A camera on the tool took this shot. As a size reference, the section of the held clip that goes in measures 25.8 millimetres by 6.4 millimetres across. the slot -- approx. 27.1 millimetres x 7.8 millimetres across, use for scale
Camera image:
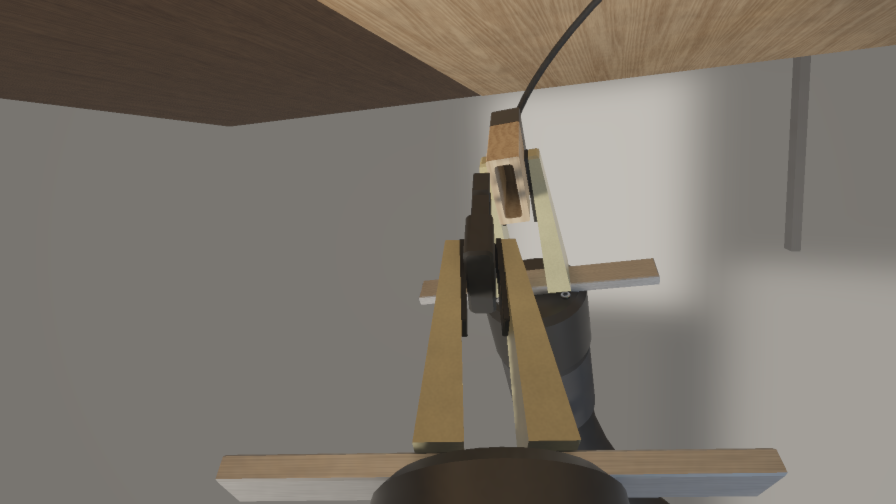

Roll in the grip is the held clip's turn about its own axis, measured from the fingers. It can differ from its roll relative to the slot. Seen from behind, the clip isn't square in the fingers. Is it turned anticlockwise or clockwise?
anticlockwise

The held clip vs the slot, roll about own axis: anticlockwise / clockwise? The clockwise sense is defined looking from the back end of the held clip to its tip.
clockwise

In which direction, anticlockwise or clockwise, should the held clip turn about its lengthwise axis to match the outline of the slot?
anticlockwise

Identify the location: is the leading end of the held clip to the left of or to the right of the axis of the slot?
left

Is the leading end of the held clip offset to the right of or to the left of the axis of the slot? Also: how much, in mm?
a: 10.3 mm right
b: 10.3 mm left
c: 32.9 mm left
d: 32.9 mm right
b

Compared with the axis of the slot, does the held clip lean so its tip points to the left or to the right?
left

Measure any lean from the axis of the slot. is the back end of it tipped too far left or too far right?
right

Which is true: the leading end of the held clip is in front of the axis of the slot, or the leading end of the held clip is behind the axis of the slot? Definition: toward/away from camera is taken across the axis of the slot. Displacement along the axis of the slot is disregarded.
in front

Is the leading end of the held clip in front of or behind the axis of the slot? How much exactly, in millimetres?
3.1 mm in front
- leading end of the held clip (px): (483, 197)
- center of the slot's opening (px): (508, 192)
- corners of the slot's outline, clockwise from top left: (493, 166), (512, 163), (523, 216), (505, 219)
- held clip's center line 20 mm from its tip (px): (482, 229)
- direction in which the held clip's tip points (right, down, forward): [0.07, -0.68, 0.73]
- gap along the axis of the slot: 8.6 mm
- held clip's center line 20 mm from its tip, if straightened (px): (479, 228)
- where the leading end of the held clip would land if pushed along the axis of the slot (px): (484, 185)
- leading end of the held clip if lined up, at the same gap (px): (508, 205)
